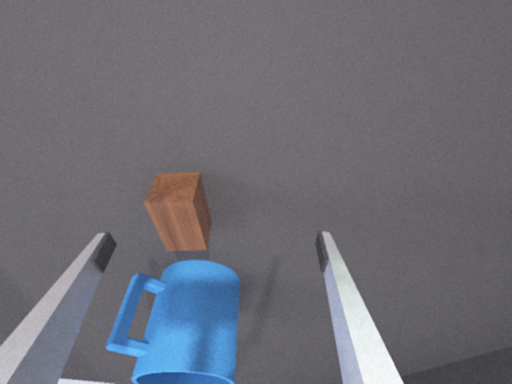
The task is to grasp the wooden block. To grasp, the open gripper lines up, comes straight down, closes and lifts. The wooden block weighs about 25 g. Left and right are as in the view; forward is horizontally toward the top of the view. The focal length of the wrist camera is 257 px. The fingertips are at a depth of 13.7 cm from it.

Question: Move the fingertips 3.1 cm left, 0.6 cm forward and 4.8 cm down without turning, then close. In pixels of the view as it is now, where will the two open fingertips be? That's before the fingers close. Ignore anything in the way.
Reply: (92, 172) and (257, 170)

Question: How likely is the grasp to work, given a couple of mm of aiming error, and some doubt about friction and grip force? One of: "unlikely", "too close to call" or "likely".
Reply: too close to call

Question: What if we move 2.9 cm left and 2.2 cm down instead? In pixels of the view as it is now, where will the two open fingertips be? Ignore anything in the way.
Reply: (81, 207) and (261, 206)

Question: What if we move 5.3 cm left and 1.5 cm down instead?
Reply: (33, 216) and (220, 215)
